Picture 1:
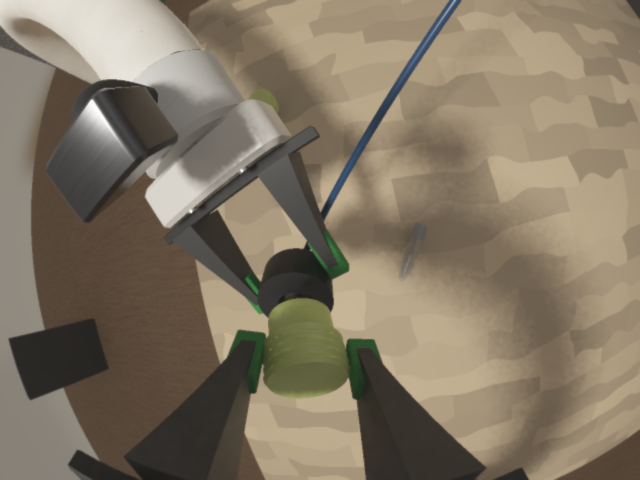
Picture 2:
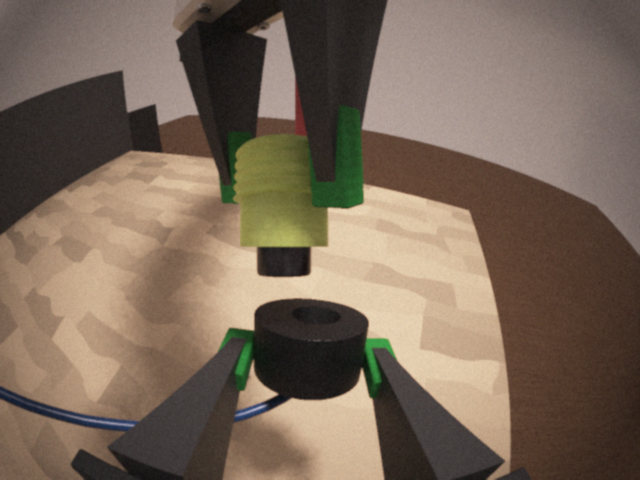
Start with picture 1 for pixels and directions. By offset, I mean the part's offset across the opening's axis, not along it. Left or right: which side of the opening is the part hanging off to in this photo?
right
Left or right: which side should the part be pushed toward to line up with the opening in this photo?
left
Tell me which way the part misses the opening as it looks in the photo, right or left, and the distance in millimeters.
Right, 1.8 millimeters
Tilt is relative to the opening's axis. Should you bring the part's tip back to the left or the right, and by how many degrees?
The right, 8.0°
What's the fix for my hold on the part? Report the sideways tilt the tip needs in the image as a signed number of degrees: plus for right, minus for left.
8.0°
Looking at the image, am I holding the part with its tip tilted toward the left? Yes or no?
Yes
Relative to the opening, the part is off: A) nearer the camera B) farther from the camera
A
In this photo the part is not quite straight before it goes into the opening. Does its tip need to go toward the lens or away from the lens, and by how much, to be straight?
Away from the lens, 2.0°
